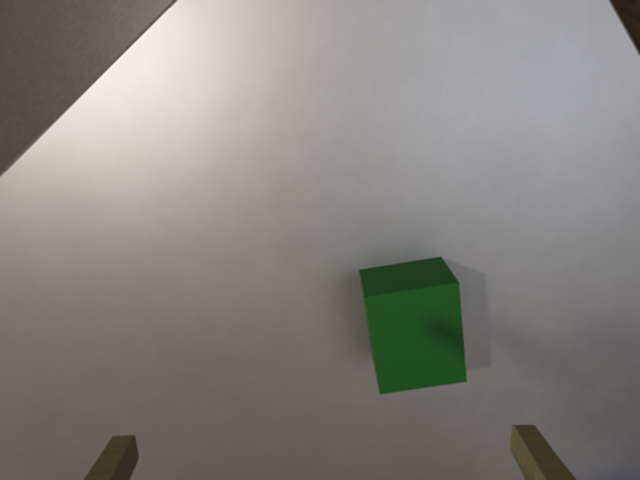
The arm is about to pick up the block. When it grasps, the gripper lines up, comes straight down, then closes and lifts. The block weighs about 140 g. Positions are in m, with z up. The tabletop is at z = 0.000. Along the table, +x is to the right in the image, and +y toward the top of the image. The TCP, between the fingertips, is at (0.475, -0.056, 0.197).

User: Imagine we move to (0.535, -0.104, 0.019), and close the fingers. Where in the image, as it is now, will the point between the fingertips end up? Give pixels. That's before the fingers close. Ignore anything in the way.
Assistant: (412, 295)

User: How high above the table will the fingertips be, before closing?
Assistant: 0.019 m

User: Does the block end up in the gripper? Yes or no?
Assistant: Yes

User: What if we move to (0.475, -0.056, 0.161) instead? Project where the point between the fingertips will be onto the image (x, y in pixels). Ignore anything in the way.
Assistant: (322, 355)
